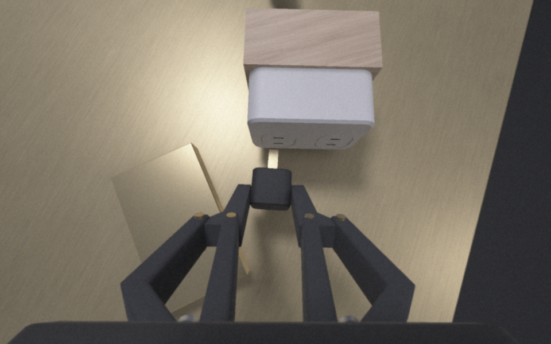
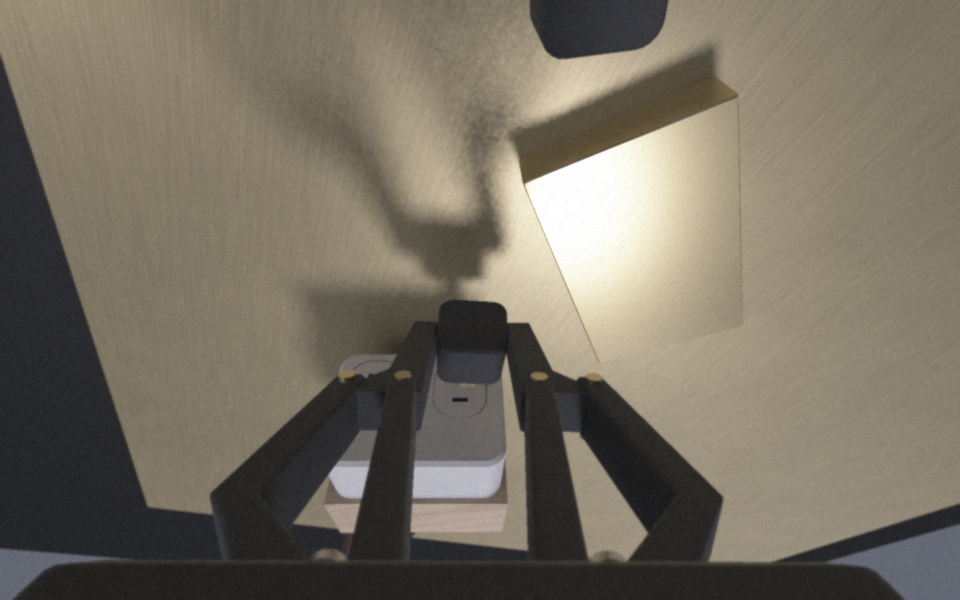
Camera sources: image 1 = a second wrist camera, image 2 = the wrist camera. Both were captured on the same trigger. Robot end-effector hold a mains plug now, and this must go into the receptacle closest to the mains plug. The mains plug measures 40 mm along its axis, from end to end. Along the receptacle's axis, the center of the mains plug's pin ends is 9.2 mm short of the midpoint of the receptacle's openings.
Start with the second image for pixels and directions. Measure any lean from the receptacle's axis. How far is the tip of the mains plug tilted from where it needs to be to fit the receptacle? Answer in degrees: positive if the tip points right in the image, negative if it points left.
-2.3°

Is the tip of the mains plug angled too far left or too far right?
Too far left

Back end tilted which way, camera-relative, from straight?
Toward the camera.

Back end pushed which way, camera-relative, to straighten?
Away from the camera.
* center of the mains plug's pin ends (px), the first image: (273, 152)
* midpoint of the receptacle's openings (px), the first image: (278, 140)
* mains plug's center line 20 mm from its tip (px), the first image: (271, 179)
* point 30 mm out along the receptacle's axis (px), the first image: (277, 181)
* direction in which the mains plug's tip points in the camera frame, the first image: [0.06, -0.95, 0.29]
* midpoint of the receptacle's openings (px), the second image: (460, 387)
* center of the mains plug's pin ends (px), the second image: (467, 376)
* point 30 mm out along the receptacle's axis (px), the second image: (460, 346)
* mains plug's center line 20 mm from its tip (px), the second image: (470, 352)
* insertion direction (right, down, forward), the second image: [-0.03, 0.71, 0.70]
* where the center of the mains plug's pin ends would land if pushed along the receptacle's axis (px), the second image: (467, 387)
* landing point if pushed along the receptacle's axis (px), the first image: (273, 140)

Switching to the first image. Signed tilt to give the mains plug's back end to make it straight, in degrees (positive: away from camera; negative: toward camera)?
+6.3°
